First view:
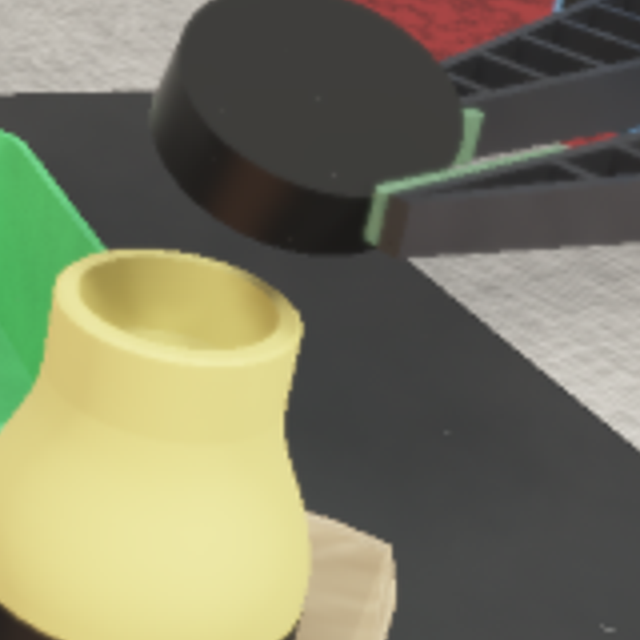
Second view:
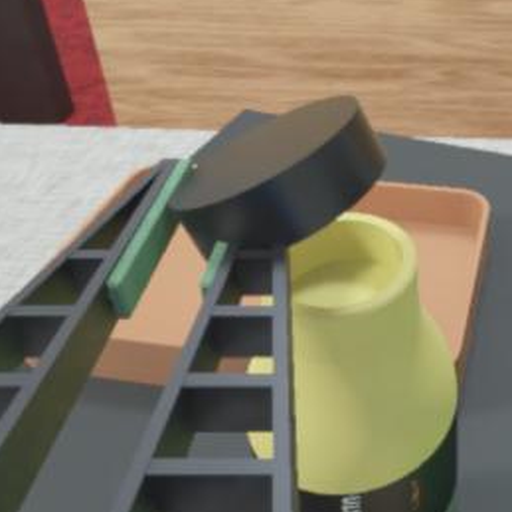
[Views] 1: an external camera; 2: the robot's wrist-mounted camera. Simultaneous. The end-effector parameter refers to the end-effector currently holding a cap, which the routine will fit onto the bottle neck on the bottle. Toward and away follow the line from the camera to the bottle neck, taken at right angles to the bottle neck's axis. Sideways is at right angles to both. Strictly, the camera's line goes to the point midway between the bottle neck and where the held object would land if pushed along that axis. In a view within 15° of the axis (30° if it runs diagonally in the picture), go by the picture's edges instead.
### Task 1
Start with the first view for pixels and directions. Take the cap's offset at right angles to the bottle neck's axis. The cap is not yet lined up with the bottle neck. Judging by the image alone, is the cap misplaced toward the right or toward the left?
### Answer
Toward the right
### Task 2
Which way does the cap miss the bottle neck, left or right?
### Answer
right
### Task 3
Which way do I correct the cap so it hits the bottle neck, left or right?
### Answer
left
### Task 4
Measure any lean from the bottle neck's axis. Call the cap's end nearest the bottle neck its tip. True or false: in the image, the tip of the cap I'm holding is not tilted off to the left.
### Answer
False
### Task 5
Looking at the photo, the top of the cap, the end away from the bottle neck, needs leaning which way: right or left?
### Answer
left
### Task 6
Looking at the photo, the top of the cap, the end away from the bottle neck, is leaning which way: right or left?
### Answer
right
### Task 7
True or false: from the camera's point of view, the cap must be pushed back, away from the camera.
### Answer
False
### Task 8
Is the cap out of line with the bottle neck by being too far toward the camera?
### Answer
No
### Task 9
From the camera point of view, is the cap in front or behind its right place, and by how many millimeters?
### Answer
Behind, 5.5 mm
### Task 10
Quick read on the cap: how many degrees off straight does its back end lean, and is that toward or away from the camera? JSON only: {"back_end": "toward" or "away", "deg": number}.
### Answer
{"back_end": "toward", "deg": 23}
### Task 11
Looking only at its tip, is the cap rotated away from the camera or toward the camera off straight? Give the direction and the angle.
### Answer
Away from the camera, 23°
